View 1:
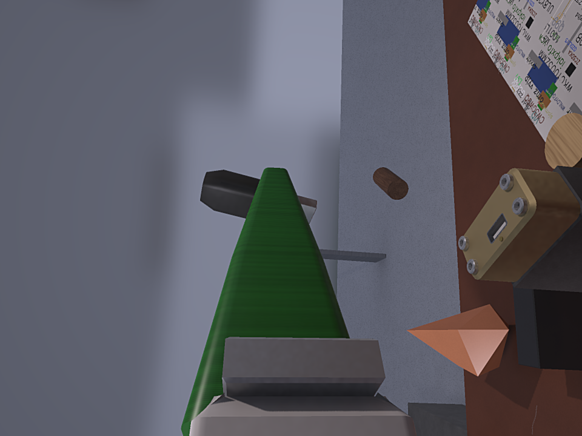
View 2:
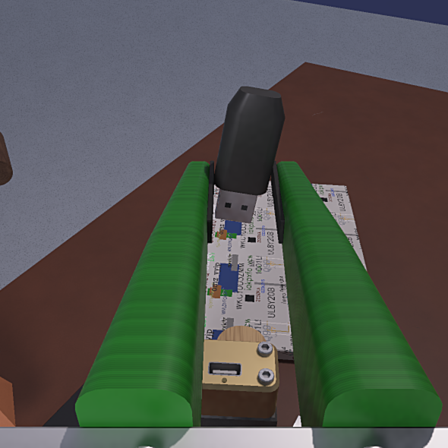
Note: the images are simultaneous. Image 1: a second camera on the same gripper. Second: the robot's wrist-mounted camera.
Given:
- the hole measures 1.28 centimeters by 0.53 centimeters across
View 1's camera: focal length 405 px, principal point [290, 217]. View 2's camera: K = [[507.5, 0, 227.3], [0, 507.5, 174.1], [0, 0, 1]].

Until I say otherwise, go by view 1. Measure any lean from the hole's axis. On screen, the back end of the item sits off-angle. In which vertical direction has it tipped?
Up

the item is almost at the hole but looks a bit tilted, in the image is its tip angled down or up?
its tip is angled down.

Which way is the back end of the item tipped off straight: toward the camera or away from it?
The back end is tipped toward the camera.

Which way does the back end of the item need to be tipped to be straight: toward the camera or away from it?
The back end needs to be tipped away from the camera.

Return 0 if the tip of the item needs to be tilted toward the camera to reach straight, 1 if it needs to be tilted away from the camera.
0
